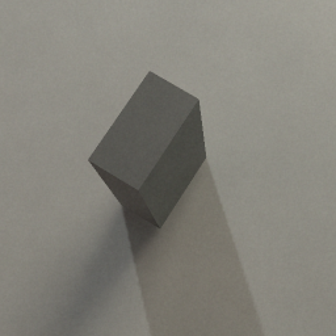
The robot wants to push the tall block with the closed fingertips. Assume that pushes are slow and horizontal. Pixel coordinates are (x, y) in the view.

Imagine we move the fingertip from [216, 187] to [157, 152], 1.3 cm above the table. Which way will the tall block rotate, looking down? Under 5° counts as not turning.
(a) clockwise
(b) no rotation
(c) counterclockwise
c
